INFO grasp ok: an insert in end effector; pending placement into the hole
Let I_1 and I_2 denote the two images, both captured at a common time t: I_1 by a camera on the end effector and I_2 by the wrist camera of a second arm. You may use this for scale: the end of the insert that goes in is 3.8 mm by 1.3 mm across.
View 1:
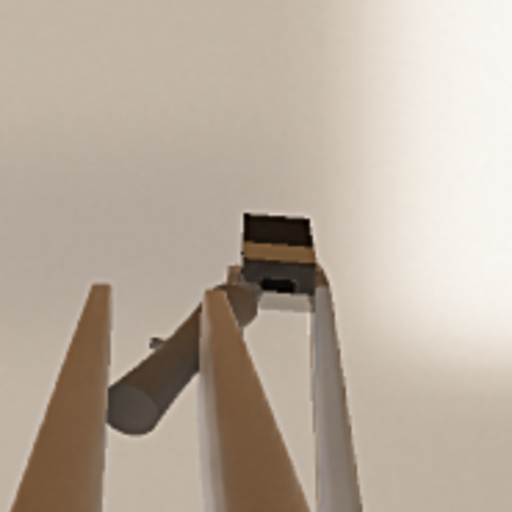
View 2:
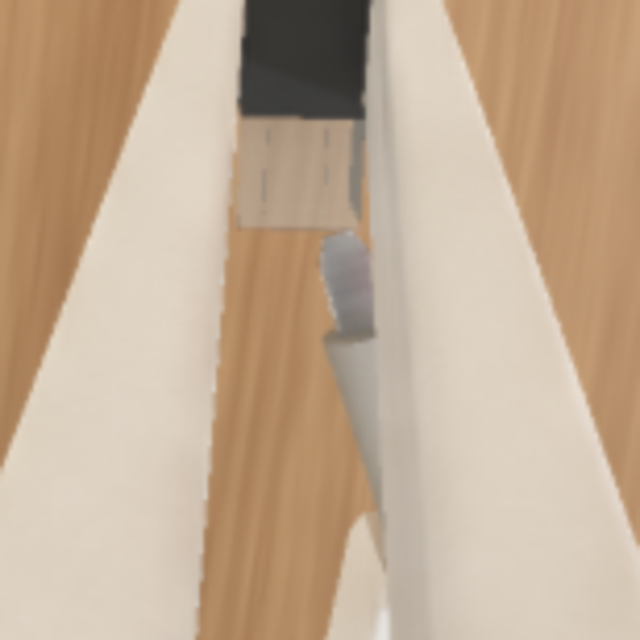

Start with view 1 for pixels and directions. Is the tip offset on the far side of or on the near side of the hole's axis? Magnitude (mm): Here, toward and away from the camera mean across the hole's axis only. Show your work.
View 1: tip at (251,285), hole at (278,286)
View 2: tip at (337,232), hole at (293,217)
Let g be the gap along the axis, d the offset away from view 1's camera, and s the offset to the right in view 1
s ≈ -3.1 mm
In view 1 it looks -0.2 mm out along the axis: 0.27 g + 0.96 d + 0.03 s = -0.2
In view 2 it looks 0.9 mm out along the axis: 0.94 g + 0.34 d + 0.01 s = 0.9
Solving: g = 1.1 mm, d = -0.4 mm
Final answer: 0.4 mm to the near side
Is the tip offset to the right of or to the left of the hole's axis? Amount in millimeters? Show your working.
Tip at (251,285), hole at (278,286)
Gap along the axis ≈ 1.1 mm
Pushed straight in, it lands at (251,283)
Its miss has a component of 27.2 px left
Scale that way ≈ 8.64 px/mm
Offset = 27.2 / 8.64 = 3.1 mm
Final answer: 3.1 mm left
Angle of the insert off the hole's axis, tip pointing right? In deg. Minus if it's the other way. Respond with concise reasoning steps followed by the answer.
Tip at (251,285)
30 mm back along its center line: (157,380)
If it were straight, that would be at (251,370)
The difference has a component of 94.8 px left
At about 10.34 px/mm, that's 94.8 / 10.34 = 9.2 mm
Its tail end leans asin(9.2 / 30) = 18° that way, so its tip points right
Final answer: 18
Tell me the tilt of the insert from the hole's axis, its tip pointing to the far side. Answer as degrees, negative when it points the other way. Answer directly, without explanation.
-3
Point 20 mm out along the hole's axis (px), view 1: (282,338)
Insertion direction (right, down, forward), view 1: [0.13, -0.13, 0.98]
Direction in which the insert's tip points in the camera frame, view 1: [0.43, -0.19, 0.88]
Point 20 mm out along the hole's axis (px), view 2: (279,490)
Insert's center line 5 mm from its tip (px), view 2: (355,300)
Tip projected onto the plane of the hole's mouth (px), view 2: (338,217)
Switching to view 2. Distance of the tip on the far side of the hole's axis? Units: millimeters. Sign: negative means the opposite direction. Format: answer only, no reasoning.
0.5
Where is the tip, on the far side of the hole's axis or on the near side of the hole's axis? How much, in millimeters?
0.5 mm to the far side
